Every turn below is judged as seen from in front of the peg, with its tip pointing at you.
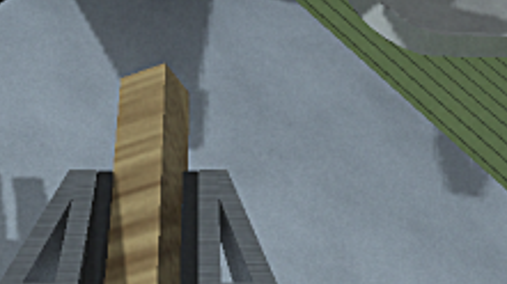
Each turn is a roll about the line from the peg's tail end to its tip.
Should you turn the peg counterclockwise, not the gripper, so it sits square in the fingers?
yes
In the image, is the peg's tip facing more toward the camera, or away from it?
away
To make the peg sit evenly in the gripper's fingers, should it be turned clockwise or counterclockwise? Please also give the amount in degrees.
27 degrees counterclockwise
